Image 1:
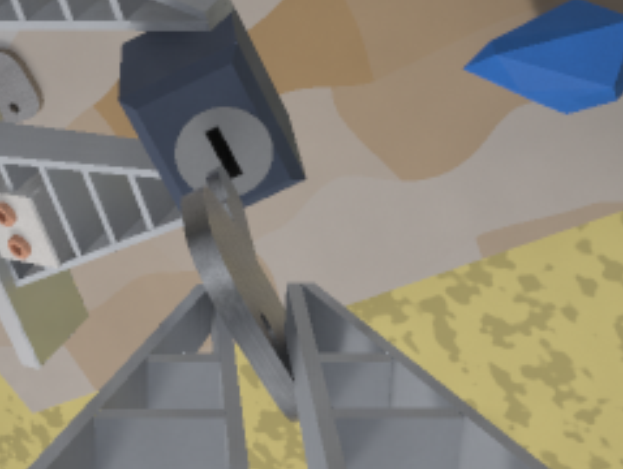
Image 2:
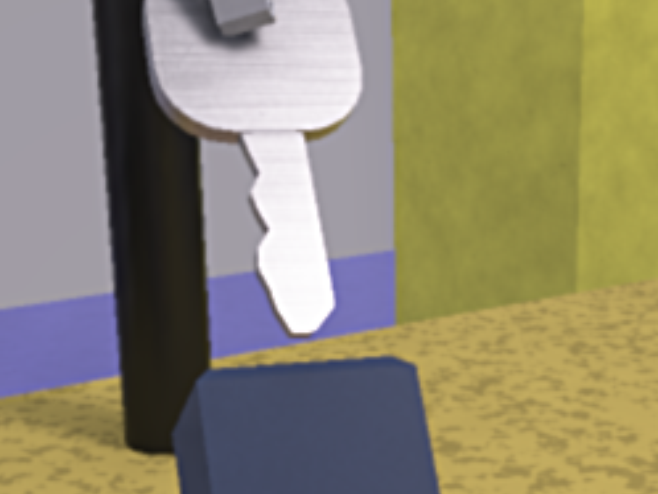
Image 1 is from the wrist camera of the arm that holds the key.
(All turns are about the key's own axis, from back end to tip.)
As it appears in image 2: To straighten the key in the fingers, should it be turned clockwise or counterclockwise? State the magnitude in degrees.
Counterclockwise, 30°

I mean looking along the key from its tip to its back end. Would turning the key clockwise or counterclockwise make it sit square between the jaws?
Counterclockwise
